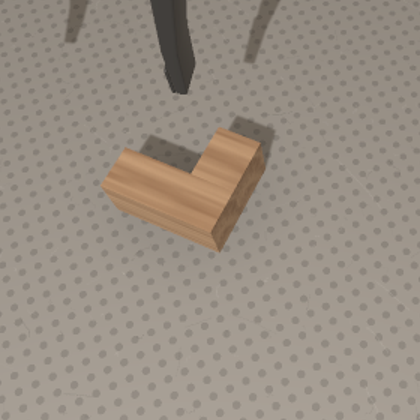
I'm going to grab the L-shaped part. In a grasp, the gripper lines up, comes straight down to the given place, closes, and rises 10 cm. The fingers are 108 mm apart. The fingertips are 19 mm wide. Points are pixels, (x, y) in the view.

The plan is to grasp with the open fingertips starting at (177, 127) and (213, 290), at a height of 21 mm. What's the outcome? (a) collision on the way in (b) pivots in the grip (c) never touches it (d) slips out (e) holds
e
